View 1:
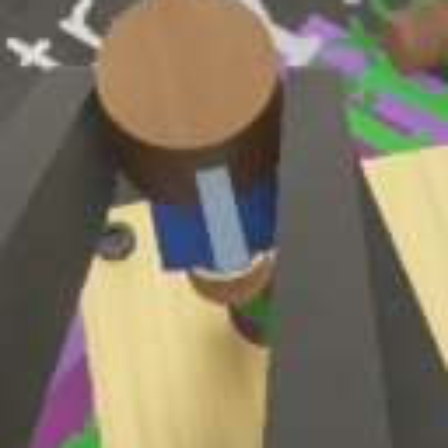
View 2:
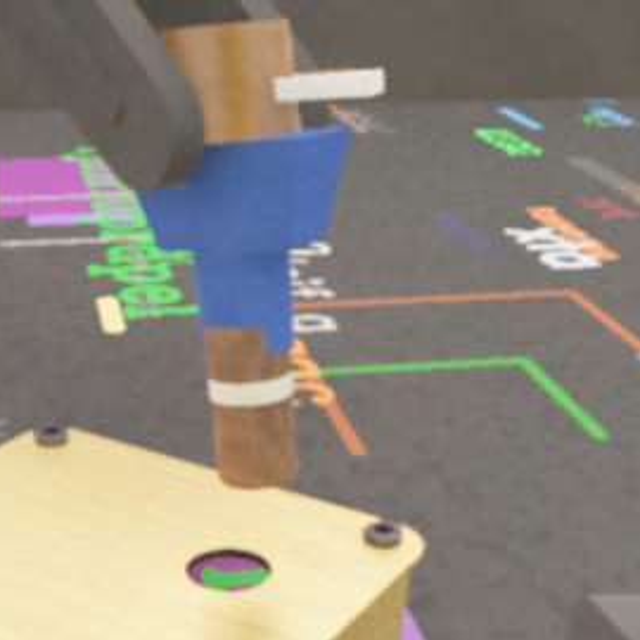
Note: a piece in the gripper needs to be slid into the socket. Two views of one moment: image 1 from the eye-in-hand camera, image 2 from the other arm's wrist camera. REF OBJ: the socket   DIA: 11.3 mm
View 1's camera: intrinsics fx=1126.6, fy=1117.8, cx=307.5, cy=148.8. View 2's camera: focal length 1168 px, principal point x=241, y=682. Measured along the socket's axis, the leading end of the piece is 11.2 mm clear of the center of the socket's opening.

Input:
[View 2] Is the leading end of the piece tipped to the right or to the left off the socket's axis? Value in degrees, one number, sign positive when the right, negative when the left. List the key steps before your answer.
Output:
Leading end at x=258, y=477
30 mm back along its center line: x=238, y=221
If it were straight, that would be at x=263, y=227
The difference has a component of 24.6 px to the left
At about 9.01 px/mm, that's 24.6 / 9.01 = 2.7 mm
Its top leans asin(2.7 / 30) = 5° that way, so its leading end points to the right
Answer: +5
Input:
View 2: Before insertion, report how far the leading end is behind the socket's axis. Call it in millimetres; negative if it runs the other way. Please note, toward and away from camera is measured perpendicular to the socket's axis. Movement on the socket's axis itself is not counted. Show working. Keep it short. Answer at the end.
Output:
View 2: leading end at x=258, y=477, socket at x=228, y=569
View 1: leading end at x=229, y=265, socket at x=273, y=305
Let g be the gap along the axis, d the offset away from view 2's camera, and s the offset to the right in view 2
s ≈ 3.6 mm
In view 2 it looks 11.4 mm out along the axis: 0.86 g + 0.5 d - 0.01 s = 11.4
In view 1 it looks 4.7 mm out along the axis: 0.41 g - 0.63 d + 0.66 s = 4.7
Solving: g = 11.2 mm, d = 3.6 mm
Answer: +3.6
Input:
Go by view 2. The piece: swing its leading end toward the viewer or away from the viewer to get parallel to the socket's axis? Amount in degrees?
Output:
away, 7°
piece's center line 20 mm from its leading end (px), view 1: x=216, y=204
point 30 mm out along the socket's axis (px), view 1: x=272, y=182
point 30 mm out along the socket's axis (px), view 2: x=229, y=338
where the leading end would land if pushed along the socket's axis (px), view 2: x=256, y=555
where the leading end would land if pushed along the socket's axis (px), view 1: x=232, y=305
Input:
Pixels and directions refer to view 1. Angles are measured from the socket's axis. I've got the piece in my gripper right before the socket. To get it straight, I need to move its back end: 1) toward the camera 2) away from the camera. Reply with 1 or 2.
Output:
2
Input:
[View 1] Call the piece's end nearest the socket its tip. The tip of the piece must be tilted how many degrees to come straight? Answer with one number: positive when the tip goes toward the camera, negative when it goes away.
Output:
+9°
